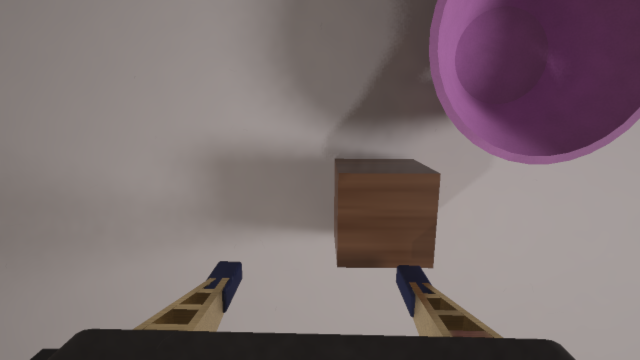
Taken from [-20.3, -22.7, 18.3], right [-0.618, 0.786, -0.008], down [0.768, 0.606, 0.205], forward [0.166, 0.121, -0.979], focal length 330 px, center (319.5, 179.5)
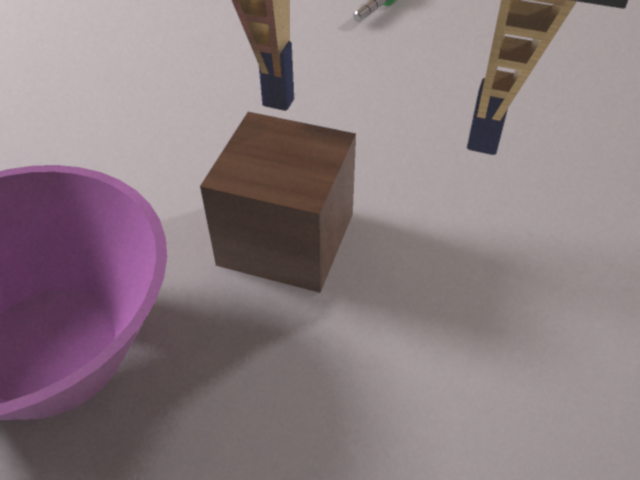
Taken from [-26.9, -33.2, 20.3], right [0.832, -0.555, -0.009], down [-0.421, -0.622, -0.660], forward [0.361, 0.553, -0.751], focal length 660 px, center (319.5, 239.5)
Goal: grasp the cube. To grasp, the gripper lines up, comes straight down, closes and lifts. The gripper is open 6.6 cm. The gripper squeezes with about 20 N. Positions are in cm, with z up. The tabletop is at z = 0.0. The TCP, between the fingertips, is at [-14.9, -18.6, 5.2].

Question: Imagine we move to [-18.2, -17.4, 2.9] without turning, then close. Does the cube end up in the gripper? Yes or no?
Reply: Yes
